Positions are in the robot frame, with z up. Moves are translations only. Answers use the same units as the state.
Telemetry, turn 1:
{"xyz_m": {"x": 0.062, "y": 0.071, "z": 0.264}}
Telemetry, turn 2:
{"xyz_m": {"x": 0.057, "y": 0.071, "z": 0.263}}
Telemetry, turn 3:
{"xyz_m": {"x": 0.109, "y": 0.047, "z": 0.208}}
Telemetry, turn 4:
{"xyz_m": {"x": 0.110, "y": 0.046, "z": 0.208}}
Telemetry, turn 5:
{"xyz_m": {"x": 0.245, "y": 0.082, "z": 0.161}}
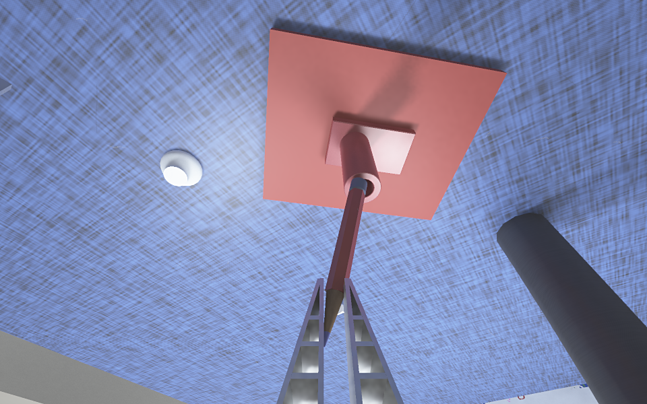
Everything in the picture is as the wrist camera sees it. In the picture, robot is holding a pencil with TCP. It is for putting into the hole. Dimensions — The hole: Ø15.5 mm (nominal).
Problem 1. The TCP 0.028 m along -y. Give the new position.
{"x": 0.245, "y": 0.054, "z": 0.161}
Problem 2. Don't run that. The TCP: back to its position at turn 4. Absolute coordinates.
{"x": 0.110, "y": 0.046, "z": 0.208}
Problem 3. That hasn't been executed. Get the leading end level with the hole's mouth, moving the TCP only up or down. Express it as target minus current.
{"x": 0.000, "y": 0.000, "z": -0.002}
